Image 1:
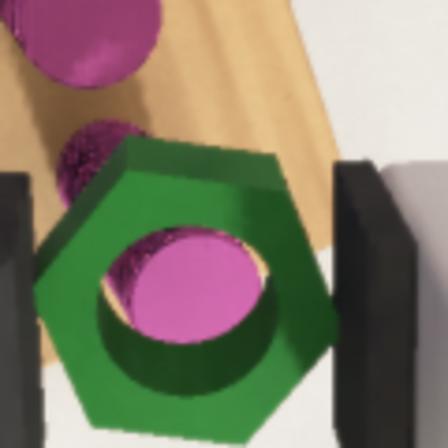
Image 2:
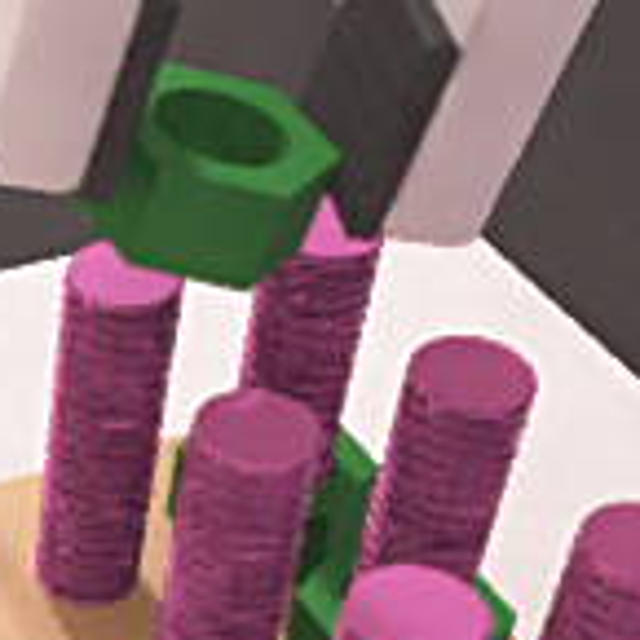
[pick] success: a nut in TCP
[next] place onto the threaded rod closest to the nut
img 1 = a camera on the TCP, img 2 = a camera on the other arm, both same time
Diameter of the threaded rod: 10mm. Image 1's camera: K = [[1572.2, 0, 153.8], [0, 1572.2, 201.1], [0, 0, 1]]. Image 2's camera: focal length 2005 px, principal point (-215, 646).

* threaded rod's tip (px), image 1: (196, 298)
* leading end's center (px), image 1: (183, 264)
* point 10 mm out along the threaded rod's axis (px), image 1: (233, 352)
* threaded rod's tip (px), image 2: (124, 272)
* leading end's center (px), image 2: (183, 224)
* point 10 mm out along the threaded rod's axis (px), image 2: (138, 164)
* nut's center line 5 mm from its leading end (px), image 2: (205, 167)
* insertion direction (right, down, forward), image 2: [0.01, 0.71, 0.71]
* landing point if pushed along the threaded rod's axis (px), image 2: (170, 311)
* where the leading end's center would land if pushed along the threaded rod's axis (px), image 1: (156, 226)

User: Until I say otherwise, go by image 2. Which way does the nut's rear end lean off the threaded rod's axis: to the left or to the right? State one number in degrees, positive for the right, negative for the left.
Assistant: 11.1

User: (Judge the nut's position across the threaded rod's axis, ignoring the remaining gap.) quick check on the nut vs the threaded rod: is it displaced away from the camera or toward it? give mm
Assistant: toward the camera, 5 mm

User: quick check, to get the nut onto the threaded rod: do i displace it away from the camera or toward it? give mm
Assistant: away from the camera, 5 mm

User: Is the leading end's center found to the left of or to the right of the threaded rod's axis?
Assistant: right

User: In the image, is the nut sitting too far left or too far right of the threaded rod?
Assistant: Right

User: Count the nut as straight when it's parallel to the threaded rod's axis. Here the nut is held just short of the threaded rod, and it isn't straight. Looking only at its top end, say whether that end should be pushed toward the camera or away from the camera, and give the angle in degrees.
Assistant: Toward the camera, 2.5°
